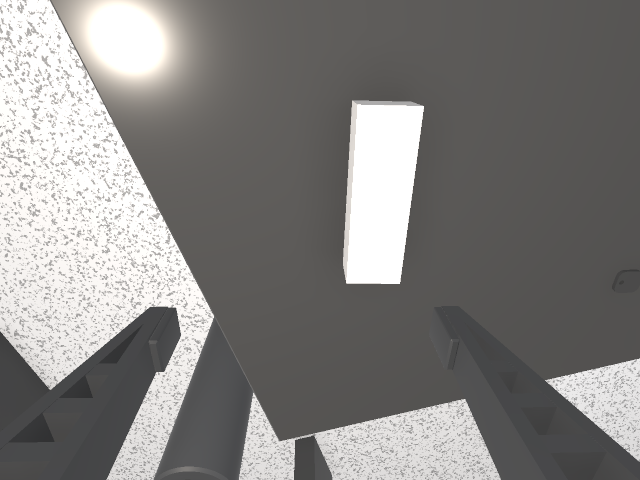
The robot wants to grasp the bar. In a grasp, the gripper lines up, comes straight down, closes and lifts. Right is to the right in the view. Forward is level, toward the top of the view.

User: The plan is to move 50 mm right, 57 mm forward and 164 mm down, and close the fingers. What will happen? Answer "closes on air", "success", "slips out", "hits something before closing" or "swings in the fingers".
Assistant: closes on air

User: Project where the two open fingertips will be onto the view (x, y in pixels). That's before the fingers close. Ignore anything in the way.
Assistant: (329, 78) and (443, 81)

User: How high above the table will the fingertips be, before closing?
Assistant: 15 mm
